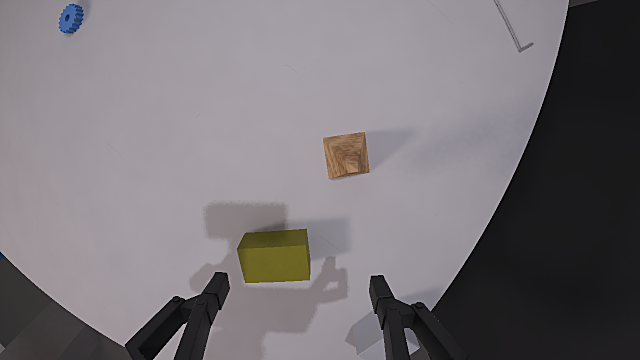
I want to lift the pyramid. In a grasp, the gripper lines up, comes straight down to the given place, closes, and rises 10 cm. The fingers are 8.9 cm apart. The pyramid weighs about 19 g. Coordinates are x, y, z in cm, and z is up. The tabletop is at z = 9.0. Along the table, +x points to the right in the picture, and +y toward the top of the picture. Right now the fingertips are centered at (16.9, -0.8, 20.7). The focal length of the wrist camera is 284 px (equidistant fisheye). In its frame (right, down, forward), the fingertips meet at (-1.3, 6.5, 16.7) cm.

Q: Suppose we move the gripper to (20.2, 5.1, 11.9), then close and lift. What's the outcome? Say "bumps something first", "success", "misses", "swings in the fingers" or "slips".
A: success
